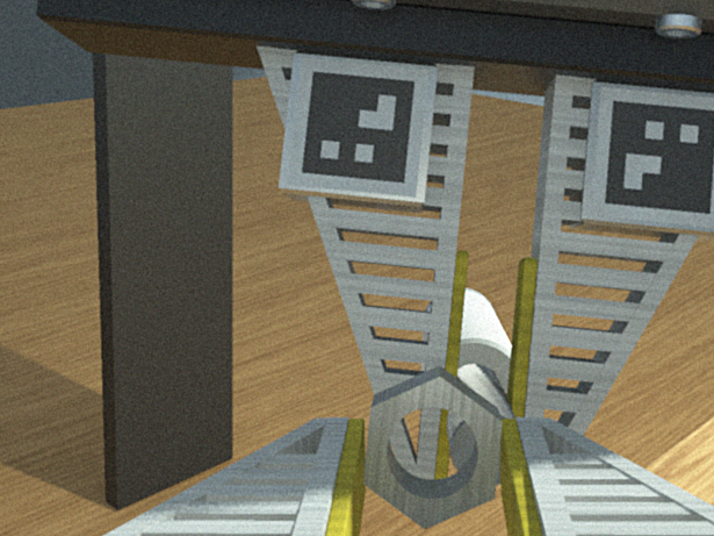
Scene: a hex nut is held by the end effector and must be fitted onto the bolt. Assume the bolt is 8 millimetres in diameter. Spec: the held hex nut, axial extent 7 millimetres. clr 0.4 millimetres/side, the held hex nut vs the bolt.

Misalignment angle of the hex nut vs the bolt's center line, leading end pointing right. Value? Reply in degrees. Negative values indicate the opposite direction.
0
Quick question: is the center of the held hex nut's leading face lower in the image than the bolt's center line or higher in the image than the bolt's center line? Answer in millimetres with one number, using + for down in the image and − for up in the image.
-1.4
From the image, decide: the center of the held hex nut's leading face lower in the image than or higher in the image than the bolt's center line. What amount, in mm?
1.4 mm higher
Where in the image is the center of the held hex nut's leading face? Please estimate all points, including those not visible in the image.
(432, 436)
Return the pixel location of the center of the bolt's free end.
(487, 450)
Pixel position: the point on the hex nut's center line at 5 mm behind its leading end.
(432, 448)
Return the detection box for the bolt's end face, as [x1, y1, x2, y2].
[449, 413, 524, 488]
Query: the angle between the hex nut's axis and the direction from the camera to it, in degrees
13
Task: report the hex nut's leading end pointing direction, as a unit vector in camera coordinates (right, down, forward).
[0.04, 0.03, 1.00]
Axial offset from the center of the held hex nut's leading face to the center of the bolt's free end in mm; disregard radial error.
Can't tell exactly from nearly end-on: roughly 0 to 7 mm. A side view would settle it.
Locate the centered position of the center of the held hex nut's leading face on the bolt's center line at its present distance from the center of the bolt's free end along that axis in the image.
(487, 450)
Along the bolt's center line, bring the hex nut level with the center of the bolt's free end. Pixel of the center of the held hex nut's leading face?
(432, 436)
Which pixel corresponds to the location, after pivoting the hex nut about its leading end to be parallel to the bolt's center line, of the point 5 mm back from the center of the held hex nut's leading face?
(432, 448)
